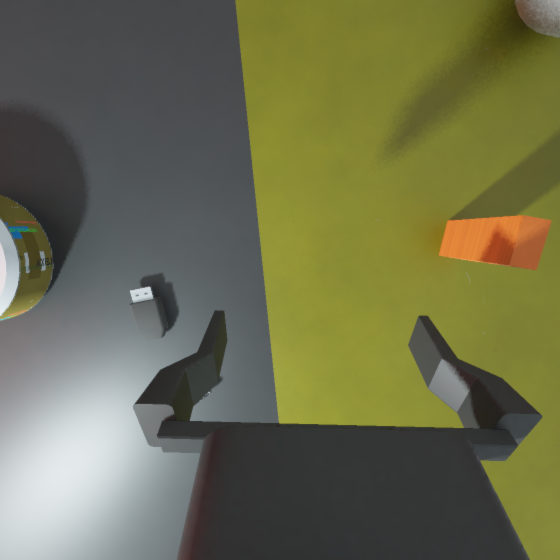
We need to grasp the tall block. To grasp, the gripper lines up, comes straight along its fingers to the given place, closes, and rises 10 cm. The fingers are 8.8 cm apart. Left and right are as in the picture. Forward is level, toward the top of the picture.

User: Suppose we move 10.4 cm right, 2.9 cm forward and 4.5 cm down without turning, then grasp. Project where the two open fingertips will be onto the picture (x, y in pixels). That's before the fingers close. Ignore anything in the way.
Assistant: [412, 257] and [558, 260]

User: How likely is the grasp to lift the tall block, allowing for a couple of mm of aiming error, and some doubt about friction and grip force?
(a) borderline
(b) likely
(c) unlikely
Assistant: b

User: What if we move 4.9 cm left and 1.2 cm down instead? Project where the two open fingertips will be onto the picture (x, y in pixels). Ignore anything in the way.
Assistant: [134, 319] and [306, 323]

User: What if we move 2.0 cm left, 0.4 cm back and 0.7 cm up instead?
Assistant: [179, 340] and [374, 345]
